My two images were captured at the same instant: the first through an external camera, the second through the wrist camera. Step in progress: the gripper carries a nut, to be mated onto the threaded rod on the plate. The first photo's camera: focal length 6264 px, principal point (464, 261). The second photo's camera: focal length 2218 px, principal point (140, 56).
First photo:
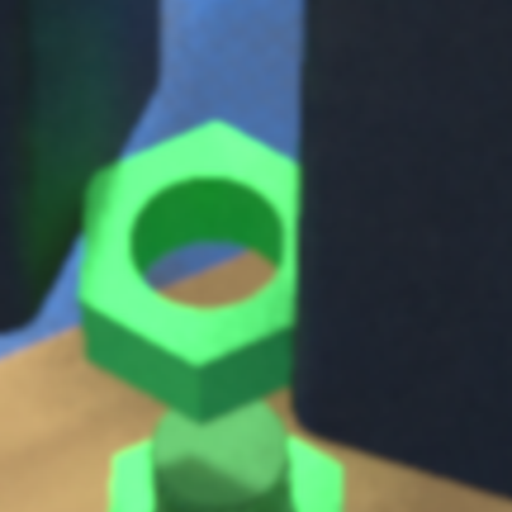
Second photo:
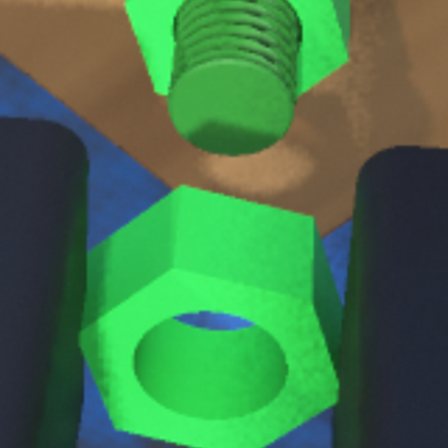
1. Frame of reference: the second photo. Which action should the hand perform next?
It's lined up and straight, so guide it straight on.
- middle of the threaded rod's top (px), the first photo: (219, 448)
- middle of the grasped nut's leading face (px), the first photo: (211, 309)
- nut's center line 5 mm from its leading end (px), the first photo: (207, 243)
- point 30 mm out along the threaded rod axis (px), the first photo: (195, 42)
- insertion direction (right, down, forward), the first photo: [0.00, 0.53, 0.85]
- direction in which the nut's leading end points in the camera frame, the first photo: [0.00, 0.52, 0.85]
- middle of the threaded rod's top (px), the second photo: (230, 110)
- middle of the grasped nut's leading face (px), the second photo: (217, 277)
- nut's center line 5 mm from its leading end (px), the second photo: (210, 364)
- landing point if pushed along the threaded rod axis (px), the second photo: (230, 110)
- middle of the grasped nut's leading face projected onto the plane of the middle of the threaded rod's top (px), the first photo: (219, 448)

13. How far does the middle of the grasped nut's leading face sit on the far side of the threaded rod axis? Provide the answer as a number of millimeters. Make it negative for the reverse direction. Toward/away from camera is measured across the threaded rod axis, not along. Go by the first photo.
0

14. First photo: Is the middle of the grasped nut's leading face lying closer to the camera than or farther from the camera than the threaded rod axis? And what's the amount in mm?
0 mm
